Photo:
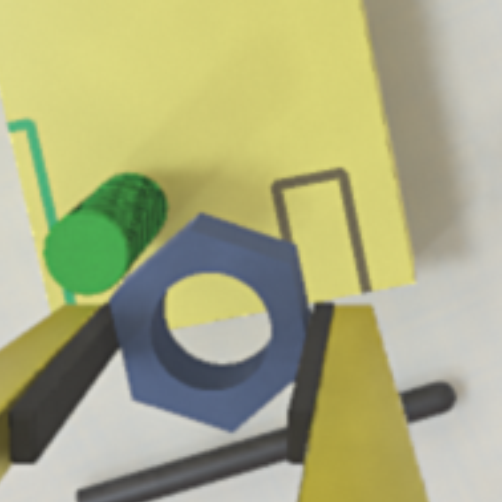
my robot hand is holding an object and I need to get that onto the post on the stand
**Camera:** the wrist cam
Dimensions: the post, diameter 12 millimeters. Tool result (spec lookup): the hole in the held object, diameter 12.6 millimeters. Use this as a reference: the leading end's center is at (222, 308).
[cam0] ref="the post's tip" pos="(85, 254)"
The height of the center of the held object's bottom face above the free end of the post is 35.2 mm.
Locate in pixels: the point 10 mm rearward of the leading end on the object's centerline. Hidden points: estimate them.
(210, 332)
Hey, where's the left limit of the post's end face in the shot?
(43, 254)
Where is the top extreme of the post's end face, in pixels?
(84, 212)
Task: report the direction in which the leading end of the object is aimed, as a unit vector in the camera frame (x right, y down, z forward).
[0.00, -0.13, 0.99]
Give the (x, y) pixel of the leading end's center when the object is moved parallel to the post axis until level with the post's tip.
(252, 244)
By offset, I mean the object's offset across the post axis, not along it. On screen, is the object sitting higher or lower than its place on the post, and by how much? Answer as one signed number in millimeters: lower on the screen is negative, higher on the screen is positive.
+1 mm
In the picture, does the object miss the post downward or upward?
It misses upward in the picture.
